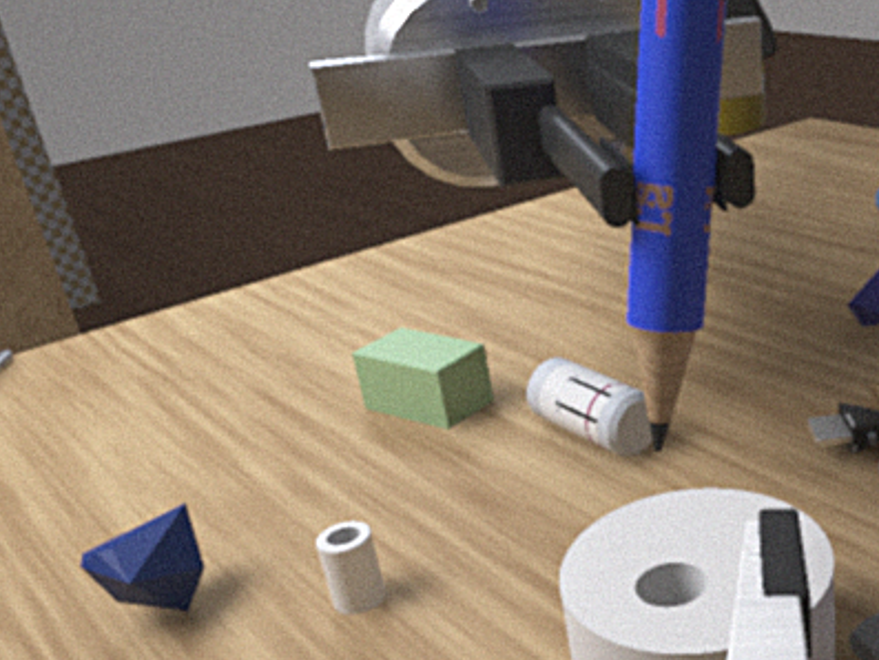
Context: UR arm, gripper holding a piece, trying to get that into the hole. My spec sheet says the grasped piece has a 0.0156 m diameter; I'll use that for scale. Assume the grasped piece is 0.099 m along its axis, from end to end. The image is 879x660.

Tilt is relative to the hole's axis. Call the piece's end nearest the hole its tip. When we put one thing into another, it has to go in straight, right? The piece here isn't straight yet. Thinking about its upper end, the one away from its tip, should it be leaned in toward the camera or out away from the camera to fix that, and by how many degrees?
In toward the camera, 9 degrees.

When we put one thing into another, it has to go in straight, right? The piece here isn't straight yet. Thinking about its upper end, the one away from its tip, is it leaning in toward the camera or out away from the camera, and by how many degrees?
Out away from the camera, 9 degrees.

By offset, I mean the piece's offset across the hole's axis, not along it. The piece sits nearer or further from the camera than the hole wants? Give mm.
Nearer, 2.6 mm.

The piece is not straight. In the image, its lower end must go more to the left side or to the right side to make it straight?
right

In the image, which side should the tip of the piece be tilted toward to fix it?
Right

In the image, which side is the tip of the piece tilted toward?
Left
